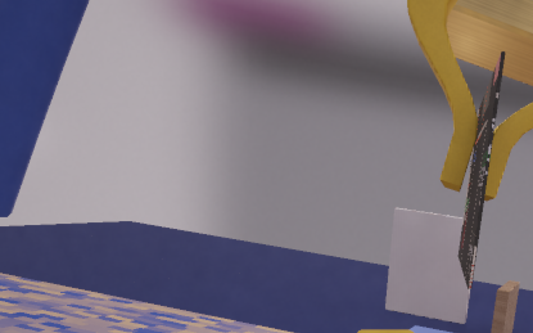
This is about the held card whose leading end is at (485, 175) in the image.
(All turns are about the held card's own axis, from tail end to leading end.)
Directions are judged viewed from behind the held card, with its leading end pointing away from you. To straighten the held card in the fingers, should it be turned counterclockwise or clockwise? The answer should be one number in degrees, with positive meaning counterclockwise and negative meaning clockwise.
+10
